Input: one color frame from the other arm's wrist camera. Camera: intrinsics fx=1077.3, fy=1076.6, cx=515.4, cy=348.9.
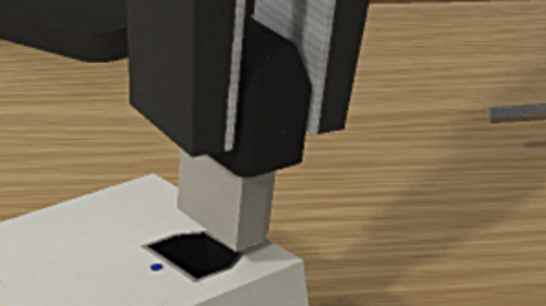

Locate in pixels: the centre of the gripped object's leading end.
x=227, y=223
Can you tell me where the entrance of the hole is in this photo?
x=196, y=252
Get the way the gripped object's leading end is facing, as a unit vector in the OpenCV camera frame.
[-0.23, 0.79, 0.57]
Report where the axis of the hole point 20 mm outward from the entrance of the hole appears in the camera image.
x=178, y=147
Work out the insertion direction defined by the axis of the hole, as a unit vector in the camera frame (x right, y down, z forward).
[0.00, 0.83, 0.55]
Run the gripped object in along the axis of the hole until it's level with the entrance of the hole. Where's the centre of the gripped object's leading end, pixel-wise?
x=229, y=240
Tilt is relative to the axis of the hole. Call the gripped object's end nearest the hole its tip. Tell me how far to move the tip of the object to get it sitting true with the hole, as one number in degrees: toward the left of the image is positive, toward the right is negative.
-12°
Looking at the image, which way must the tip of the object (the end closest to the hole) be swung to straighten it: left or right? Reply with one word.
right
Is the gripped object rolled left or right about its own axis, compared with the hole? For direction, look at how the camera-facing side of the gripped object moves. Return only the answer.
Right
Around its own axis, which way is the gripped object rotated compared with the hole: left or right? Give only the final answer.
Right
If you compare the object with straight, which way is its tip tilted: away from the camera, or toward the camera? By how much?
Away from the camera, 6 degrees
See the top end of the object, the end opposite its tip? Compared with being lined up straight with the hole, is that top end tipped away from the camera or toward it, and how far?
Toward the camera, 6 degrees.
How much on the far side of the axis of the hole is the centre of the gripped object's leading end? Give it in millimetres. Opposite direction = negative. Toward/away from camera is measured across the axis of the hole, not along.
3
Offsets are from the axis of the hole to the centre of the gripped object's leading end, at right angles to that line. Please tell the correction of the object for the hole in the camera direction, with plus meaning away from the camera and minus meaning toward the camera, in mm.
-3 mm
